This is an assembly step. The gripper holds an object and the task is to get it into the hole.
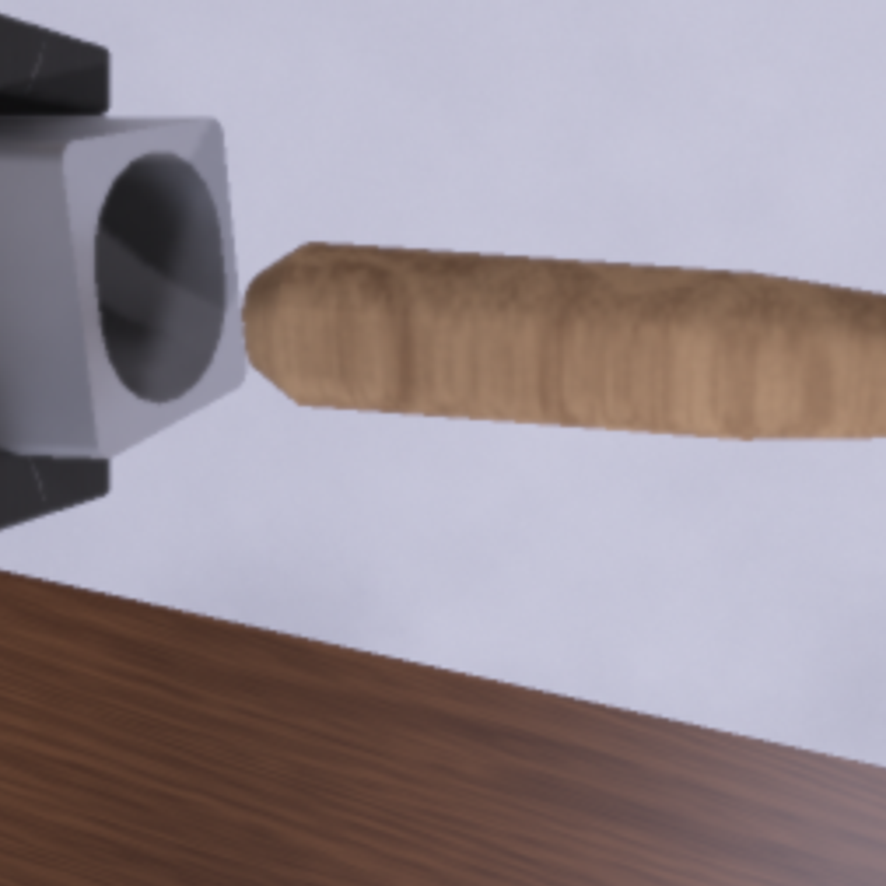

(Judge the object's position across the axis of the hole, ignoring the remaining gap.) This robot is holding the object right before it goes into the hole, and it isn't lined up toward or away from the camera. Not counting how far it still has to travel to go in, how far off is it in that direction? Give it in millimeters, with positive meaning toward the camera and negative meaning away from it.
-0.8 mm
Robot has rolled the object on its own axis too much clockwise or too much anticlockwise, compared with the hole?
anticlockwise
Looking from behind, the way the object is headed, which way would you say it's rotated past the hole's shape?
Counterclockwise.
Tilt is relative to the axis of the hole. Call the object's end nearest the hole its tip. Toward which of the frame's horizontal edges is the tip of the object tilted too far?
Toward the top edge
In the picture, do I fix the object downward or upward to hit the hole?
Fix it upward in the picture.
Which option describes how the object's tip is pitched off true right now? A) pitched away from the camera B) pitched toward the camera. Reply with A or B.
B
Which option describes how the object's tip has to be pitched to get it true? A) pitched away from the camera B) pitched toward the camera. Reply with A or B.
A
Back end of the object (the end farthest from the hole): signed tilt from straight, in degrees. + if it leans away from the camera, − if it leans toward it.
3.3°
